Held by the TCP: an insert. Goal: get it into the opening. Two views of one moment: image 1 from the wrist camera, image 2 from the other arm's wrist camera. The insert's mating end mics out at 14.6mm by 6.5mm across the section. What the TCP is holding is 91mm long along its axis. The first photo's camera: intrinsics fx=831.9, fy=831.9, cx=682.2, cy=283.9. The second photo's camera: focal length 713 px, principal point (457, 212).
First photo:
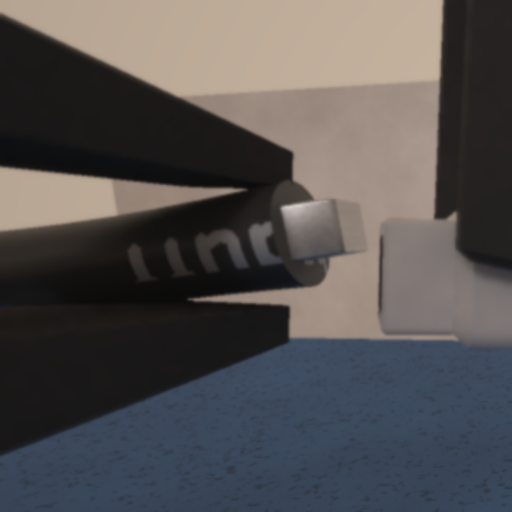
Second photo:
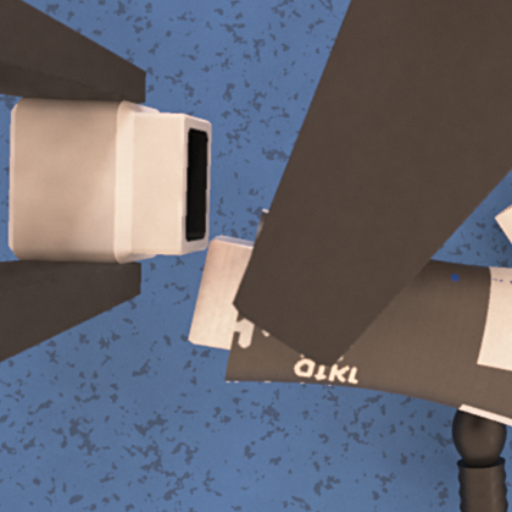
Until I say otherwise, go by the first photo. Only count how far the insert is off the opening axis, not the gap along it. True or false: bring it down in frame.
True
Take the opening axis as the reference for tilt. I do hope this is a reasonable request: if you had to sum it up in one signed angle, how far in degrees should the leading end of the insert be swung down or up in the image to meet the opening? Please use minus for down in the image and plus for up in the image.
-12°
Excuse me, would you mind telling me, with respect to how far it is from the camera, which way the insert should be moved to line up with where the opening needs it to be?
Nearer the camera
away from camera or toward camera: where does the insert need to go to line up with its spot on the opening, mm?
toward camera, 14 mm
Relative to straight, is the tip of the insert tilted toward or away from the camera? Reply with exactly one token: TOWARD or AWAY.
TOWARD
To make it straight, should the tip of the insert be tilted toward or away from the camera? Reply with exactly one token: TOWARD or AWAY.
AWAY
